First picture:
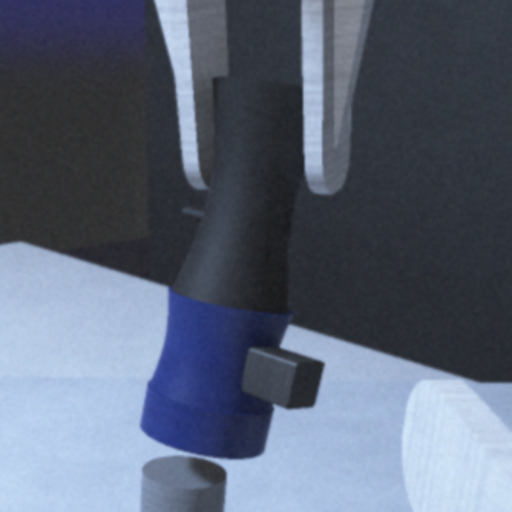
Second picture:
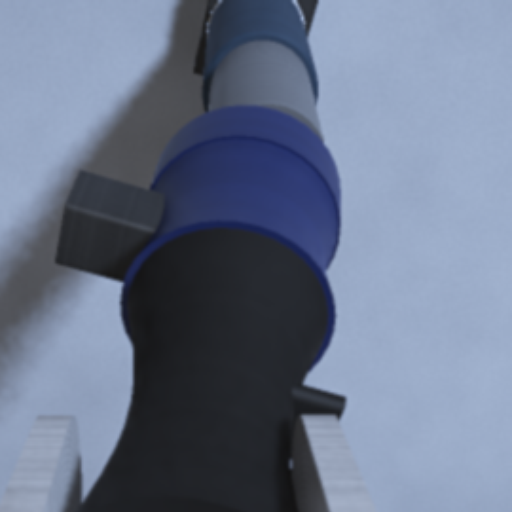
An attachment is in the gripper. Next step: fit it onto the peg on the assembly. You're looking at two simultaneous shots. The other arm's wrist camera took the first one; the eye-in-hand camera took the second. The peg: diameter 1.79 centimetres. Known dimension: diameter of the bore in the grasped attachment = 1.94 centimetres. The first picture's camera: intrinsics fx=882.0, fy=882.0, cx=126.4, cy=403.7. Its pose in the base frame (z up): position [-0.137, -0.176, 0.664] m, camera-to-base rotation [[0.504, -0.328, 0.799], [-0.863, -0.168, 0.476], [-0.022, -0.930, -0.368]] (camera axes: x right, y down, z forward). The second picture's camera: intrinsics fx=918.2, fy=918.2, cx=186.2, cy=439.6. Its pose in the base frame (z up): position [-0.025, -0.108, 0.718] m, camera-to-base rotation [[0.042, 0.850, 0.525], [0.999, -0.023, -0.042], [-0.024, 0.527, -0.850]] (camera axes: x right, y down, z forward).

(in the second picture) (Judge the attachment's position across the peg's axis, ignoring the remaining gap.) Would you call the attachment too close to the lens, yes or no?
No

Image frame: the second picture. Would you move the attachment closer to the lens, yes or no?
Yes

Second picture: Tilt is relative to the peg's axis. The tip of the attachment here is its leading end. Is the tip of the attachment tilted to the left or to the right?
The tip is tilted to the right.

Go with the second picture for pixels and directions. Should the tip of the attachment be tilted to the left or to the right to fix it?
The tip should be tilted to the left.

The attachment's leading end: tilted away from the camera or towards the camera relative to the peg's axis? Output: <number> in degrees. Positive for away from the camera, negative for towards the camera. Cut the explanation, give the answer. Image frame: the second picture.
-7

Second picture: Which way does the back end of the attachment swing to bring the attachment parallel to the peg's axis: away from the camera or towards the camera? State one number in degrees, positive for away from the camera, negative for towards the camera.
-7
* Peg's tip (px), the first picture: (184, 471)
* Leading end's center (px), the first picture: (201, 437)
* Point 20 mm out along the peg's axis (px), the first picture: (190, 380)
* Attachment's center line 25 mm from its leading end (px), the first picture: (226, 319)
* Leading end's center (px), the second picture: (246, 195)
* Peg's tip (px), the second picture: (265, 166)
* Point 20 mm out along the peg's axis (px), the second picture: (270, 221)
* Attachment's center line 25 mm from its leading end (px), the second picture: (229, 298)
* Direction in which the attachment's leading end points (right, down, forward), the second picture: [0.13, -0.68, 0.72]
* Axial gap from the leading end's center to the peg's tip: 7.8 mm
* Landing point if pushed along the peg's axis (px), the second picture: (245, 175)
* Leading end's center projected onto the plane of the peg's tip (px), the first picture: (199, 472)
